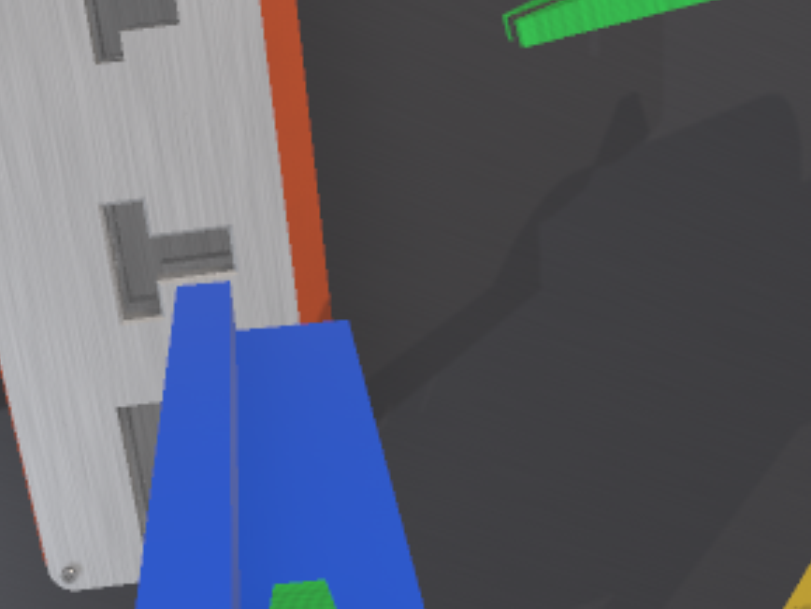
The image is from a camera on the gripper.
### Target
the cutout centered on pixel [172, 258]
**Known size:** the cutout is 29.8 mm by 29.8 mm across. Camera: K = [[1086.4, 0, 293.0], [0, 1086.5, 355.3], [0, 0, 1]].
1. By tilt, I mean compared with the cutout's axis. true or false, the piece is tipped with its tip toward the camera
true
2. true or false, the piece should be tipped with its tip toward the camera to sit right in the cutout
false
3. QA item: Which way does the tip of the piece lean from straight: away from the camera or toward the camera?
The tip leans 3° toward the camera.
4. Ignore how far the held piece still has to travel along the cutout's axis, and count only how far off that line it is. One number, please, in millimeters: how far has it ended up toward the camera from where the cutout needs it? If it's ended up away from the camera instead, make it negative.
+6 mm
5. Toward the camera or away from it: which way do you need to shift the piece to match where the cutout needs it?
Away
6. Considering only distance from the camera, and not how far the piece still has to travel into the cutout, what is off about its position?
It is too close to the camera
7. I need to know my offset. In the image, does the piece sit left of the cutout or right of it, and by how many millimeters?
Right of it, 21 mm
